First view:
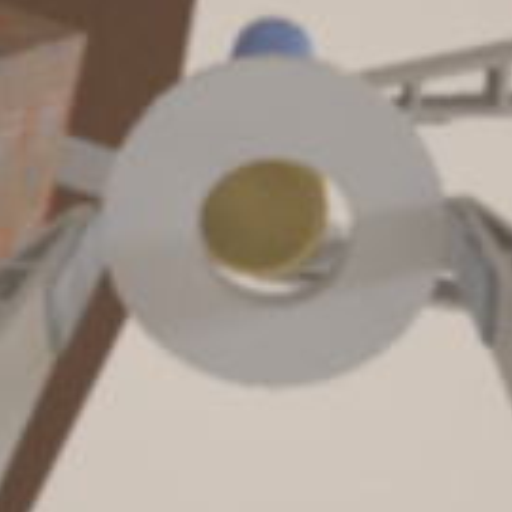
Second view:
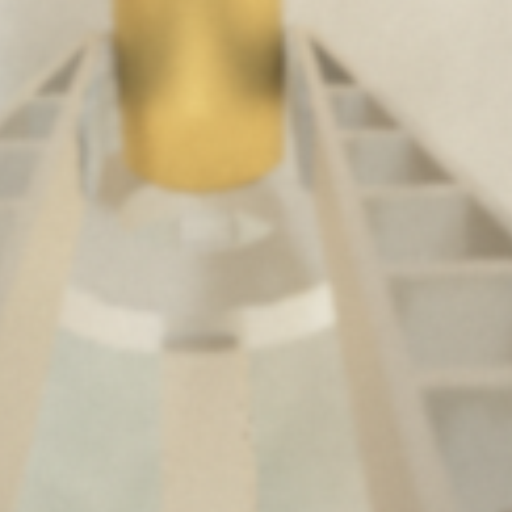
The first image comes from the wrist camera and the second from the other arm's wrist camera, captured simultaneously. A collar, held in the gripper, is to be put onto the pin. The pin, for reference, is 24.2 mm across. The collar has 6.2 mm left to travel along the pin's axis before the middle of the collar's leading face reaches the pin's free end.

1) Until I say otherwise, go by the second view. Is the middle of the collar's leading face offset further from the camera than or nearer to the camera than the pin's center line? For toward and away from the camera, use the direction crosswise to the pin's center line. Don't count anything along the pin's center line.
Nearer
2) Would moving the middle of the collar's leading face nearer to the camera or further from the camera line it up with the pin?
Further
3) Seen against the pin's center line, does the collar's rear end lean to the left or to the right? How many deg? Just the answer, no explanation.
0°
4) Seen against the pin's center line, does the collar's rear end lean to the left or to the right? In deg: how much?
0°
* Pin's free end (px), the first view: (256, 214)
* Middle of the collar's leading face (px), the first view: (274, 222)
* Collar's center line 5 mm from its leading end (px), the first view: (274, 232)
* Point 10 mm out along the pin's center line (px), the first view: (254, 234)
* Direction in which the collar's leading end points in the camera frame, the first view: [0.02, -0.38, 0.92]
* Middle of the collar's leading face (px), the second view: (201, 210)
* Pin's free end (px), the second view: (204, 163)
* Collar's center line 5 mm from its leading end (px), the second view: (202, 240)
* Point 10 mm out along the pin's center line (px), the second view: (206, 223)
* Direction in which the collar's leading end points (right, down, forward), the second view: [-0.04, -0.93, -0.37]
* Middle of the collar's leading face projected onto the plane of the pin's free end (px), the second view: (199, 172)
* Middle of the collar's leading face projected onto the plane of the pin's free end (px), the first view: (275, 210)
